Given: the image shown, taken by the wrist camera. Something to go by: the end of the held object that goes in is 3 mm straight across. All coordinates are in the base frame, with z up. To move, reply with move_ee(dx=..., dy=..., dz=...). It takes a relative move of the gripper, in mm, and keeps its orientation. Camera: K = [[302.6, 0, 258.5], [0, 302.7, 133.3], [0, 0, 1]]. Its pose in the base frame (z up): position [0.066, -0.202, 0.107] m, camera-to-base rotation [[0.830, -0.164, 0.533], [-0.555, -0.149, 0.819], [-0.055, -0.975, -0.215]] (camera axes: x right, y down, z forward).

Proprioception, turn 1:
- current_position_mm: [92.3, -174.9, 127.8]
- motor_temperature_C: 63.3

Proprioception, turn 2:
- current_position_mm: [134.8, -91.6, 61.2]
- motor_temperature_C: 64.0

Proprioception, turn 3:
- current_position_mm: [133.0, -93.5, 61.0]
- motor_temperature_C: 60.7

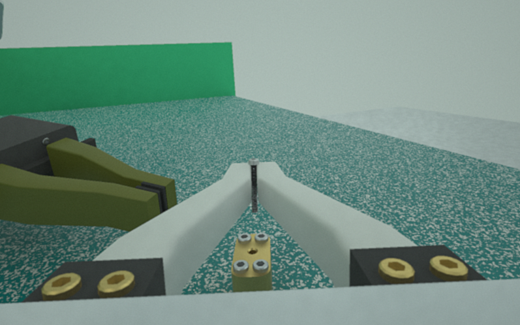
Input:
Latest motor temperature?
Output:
60.7 C

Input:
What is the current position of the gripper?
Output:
[133.0, -93.5, 61.0]

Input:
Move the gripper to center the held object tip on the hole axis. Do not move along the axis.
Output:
move_ee(dx=0.5, dy=5.1, dz=0.0)

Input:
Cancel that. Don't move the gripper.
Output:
move_ee(dx=0.0, dy=0.0, dz=0.0)

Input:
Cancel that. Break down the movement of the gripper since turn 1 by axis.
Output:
[40.7, 81.4, -66.8]
